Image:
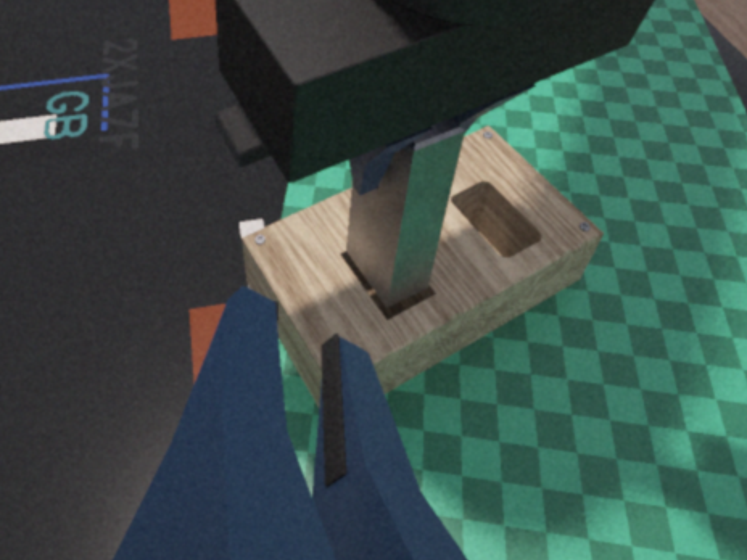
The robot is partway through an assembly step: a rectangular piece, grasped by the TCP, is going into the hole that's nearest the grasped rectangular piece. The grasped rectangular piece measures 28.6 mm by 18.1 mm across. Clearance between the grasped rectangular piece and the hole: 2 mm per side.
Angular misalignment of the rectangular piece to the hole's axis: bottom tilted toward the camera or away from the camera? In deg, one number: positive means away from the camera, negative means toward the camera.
-3.0

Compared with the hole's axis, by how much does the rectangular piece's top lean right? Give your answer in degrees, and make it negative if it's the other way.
0.4
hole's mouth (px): (386, 273)
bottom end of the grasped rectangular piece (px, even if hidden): (385, 270)
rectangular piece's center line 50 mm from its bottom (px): (400, 180)
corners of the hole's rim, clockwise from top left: (339, 253), (386, 230), (436, 293), (387, 320)
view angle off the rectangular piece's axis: 36.1°
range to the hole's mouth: 26.3 cm
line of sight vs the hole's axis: 32.9°
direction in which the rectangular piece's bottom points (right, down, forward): [-0.01, 0.74, 0.67]
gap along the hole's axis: 0.9 mm
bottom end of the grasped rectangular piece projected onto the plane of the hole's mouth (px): (385, 271)
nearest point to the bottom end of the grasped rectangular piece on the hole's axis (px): (387, 271)
